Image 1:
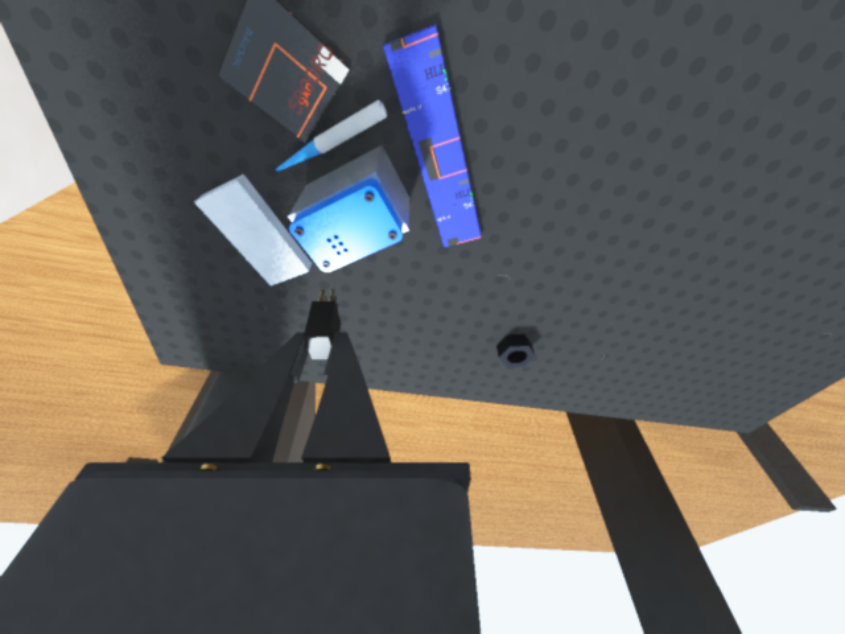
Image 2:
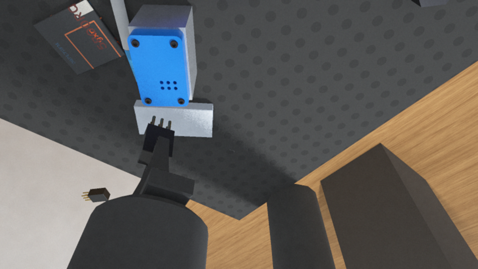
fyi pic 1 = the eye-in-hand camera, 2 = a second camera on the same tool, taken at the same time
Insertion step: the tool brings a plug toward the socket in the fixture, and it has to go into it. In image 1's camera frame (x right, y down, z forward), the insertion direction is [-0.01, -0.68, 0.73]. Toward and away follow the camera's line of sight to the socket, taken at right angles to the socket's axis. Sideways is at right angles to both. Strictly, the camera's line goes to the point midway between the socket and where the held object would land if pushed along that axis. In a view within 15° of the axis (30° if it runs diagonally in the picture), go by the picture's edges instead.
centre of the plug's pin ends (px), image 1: [330, 297]
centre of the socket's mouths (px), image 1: [337, 245]
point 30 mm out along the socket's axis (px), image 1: [328, 274]
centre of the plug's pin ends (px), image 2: [160, 122]
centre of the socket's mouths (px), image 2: [168, 85]
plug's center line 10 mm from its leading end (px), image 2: [159, 132]
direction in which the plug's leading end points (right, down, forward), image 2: [-0.10, -0.67, 0.74]
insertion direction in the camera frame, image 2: [-0.02, -0.67, 0.74]
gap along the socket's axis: 47.7 mm
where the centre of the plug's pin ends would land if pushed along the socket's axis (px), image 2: [172, 82]
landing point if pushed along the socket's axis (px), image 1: [344, 247]
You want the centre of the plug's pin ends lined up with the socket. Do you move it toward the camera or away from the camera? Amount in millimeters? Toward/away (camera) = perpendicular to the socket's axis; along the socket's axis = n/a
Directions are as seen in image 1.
toward, 0.1 mm
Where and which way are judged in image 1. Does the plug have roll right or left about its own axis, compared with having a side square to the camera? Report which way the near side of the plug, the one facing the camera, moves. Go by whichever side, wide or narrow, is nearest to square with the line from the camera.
left
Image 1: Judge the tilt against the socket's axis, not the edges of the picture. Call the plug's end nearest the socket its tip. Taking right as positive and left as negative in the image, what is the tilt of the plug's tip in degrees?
-3.2°
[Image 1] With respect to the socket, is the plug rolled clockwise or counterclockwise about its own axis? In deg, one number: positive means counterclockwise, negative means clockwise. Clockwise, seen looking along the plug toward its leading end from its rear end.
-25.5
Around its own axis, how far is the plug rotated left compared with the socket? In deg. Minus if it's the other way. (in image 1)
-25.5
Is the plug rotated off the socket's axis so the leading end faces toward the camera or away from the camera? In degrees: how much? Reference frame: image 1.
toward, 2.7°
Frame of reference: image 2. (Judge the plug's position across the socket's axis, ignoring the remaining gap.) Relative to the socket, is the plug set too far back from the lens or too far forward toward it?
Too far forward toward the lens, 3.8 mm.
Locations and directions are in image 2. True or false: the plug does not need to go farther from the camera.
False
